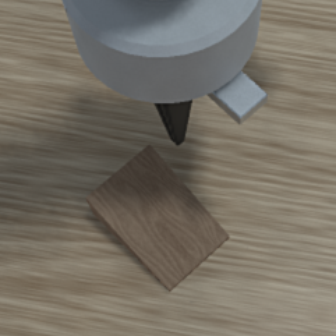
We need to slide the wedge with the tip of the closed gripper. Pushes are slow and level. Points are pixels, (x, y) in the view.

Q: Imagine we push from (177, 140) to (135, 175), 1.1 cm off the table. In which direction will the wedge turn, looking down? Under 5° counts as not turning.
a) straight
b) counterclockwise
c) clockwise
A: b
